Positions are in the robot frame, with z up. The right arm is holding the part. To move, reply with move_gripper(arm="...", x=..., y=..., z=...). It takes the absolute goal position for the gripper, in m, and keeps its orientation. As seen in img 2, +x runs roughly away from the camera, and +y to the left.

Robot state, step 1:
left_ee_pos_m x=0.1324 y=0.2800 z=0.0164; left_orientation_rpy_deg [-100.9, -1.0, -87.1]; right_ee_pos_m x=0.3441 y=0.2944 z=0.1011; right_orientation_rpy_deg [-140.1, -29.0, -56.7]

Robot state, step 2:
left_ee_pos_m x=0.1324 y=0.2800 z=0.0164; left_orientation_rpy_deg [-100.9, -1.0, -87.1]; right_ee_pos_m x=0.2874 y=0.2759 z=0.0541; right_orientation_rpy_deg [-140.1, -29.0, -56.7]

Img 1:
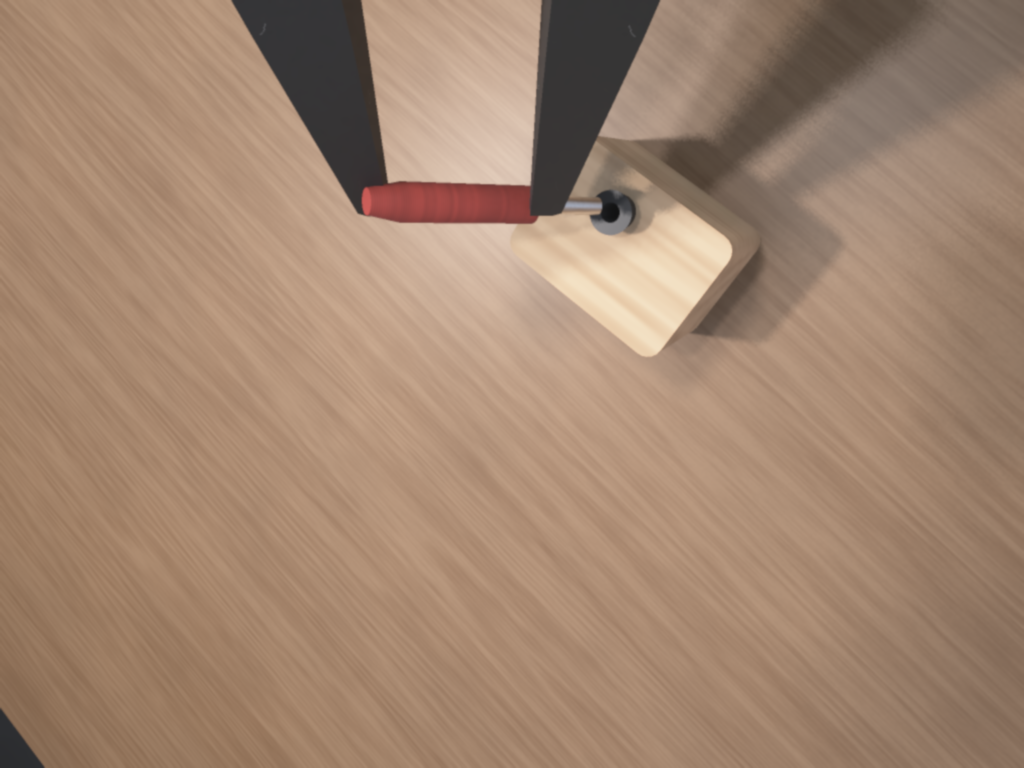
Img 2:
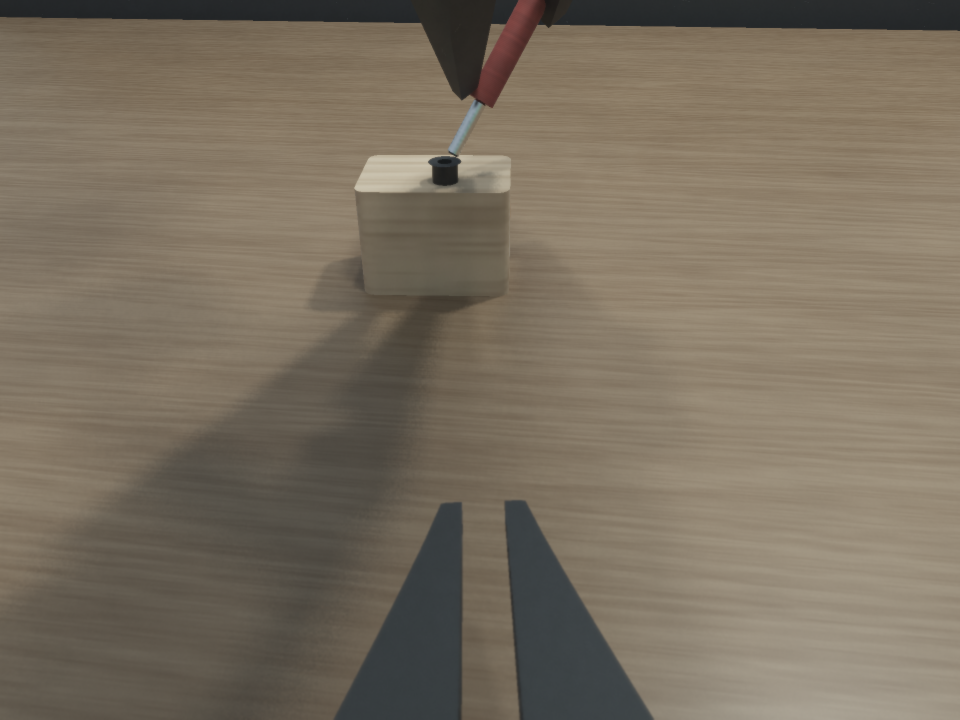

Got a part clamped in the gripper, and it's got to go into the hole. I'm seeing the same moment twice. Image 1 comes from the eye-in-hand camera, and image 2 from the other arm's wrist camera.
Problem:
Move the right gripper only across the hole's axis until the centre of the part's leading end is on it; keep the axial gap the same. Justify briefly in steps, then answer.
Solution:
Now at x=0.2874 y=0.2759 z=0.0541
Move by x=0.0002 y=0.0024 z=0.0000
x: 0.2874 + 0.0002 = 0.2876
y: 0.2759 + 0.0024 = 0.2783
z: 0.0541 + 0.0000 = 0.0541
=> move_gripper(arm="right", x=0.2876, y=0.2783, z=0.0541)
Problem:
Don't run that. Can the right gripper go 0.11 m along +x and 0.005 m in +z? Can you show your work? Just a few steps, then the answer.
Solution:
Now at x=0.2874 y=0.2759 z=0.0541
Move by x=0.1100 y=0.0000 z=0.0050
x: 0.2874 + 0.1100 = 0.3974
y: 0.2759 + 0.0000 = 0.2759
z: 0.0541 + 0.0050 = 0.0591
=> move_gripper(arm="right", x=0.3974, y=0.2759, z=0.0591)
